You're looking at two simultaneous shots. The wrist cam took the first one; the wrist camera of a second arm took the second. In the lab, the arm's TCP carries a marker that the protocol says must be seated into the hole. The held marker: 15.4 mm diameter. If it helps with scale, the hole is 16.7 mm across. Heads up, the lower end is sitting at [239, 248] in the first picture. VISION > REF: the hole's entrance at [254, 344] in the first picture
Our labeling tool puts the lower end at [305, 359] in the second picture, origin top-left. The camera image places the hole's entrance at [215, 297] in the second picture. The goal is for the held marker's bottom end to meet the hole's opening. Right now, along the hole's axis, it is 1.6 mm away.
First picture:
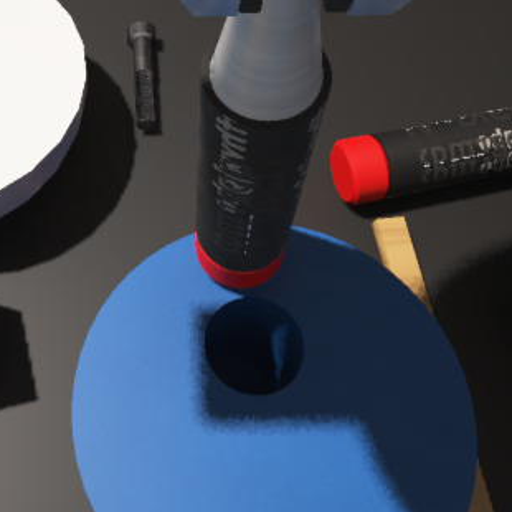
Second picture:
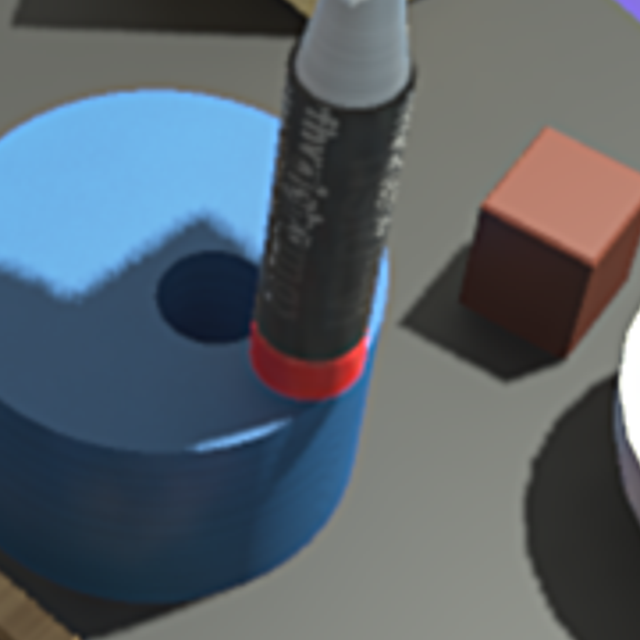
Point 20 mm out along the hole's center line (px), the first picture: [270, 302]
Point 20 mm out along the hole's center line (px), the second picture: [223, 204]
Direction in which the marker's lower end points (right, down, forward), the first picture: [0.05, 0.50, 0.86]
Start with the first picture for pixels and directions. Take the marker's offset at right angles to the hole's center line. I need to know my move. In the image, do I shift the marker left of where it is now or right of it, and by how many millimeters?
Right of it, 7 mm
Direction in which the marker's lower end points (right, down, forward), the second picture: [0.03, 0.58, 0.81]
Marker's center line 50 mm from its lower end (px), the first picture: [262, 93]
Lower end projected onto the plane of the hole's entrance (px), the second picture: [304, 366]
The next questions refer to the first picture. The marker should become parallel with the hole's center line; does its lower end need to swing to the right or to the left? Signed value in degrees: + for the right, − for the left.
-1.8
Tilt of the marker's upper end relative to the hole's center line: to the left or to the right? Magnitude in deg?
Left, 1.8°
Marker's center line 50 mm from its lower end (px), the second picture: [347, 93]
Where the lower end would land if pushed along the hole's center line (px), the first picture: [238, 251]
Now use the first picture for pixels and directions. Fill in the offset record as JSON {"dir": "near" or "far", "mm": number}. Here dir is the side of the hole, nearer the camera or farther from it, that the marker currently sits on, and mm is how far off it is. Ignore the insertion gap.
{"dir": "far", "mm": 15}
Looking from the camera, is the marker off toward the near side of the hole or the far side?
Far side
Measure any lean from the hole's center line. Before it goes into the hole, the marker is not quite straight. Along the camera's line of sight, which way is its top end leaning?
Toward the camera
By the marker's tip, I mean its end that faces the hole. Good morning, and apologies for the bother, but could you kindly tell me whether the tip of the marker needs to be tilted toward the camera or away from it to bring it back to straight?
Toward
